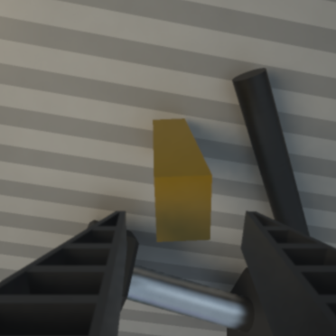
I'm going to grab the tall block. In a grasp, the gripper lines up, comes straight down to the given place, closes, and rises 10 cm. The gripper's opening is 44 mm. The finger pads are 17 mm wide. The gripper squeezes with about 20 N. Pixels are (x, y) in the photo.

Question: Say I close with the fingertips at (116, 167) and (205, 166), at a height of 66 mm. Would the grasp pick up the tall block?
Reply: Yes.
